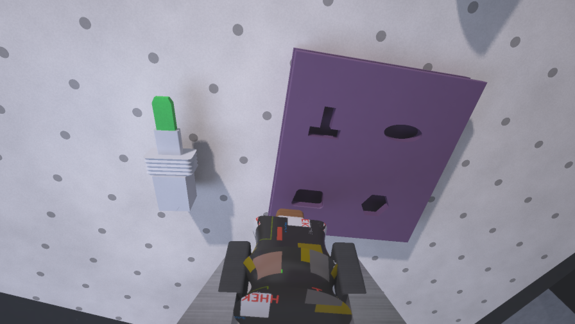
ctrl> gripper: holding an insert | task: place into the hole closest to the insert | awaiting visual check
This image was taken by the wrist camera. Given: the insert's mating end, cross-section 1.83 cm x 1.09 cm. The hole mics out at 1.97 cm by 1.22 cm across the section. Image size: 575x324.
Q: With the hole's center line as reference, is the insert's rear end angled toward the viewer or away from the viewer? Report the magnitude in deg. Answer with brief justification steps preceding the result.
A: Leading end at [289, 216]
50 mm back along its center line: [292, 286]
If it were straight, that would be at [295, 295]
The difference has a component of 9.2 px toward the viewer
At about 1.61 px/mm, that's 9.2 / 1.61 = 5.7 mm
Its rear end leans asin(5.7 / 50) = 7° that way, so its leading end points away from the viewer
Answer: Toward, 7°
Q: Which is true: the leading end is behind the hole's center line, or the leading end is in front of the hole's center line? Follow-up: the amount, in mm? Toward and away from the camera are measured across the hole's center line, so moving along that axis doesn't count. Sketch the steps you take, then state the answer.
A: Leading end at [289, 216], hole at [308, 198]
Gap along the axis ≈ 11.2 mm
Pushed straight in, it lands at [288, 204]
Its miss has a component of 2.9 px away from the viewer
Scale that way ≈ 1.31 px/mm
Offset = 2.9 / 1.31 = 2.2 mm
Answer: Behind, 2.2 mm
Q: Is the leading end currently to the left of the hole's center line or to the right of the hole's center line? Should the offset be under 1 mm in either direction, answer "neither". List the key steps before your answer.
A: Leading end at [289, 216], hole at [308, 198]
Gap along the axis ≈ 11.2 mm
Pushed straight in, it lands at [288, 204]
Its miss has a component of 20.7 px to the left
Scale that way ≈ 1.62 px/mm
Offset = 20.7 / 1.62 = 12.8 mm
Answer: Left
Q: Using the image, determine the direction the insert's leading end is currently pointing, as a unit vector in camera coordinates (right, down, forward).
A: [-0.01, -0.37, 0.93]
